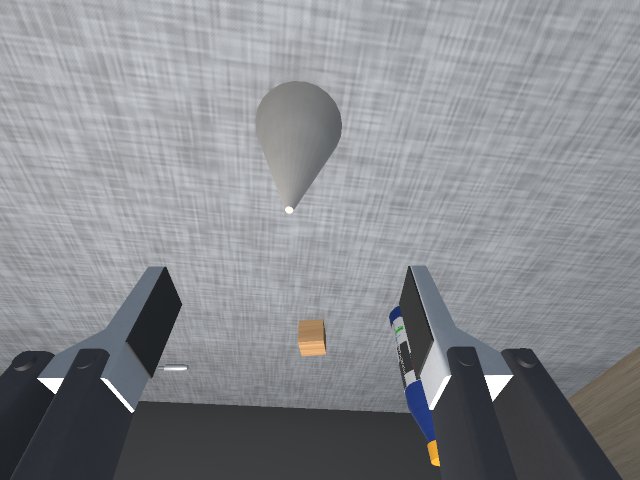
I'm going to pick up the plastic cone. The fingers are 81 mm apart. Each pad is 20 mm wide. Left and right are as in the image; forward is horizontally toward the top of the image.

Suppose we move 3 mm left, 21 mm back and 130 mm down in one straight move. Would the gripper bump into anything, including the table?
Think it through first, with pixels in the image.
Path of the gripper's tip: [289, 285] to [299, 168]
Height above the table: 170 mm to 40 mm
Nothing is in the way.
Answer: No

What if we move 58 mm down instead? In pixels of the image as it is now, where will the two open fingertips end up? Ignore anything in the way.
[215, 198] and [378, 198]

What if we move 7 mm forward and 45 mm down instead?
[204, 201] and [384, 201]
